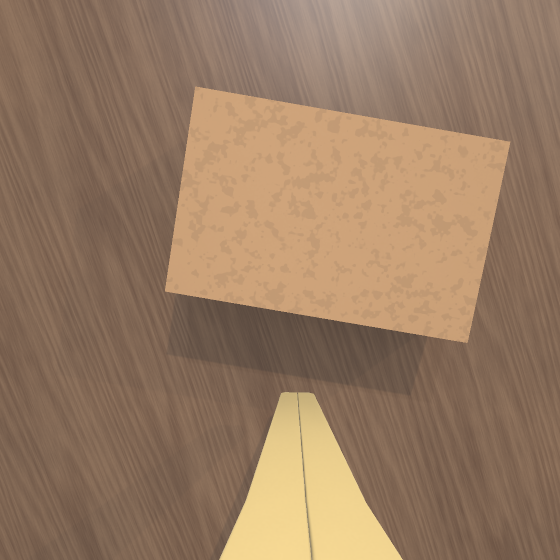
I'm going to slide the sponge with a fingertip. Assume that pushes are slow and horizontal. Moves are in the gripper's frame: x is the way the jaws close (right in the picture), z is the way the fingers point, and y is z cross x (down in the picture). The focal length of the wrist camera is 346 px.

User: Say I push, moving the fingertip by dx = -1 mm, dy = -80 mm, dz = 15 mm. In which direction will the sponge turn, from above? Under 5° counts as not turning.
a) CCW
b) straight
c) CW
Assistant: c

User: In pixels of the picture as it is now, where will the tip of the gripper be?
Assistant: (300, 178)

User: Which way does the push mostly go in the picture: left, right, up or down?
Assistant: up

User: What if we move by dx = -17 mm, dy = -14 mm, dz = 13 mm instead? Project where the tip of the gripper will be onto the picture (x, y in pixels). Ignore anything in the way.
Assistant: (255, 348)
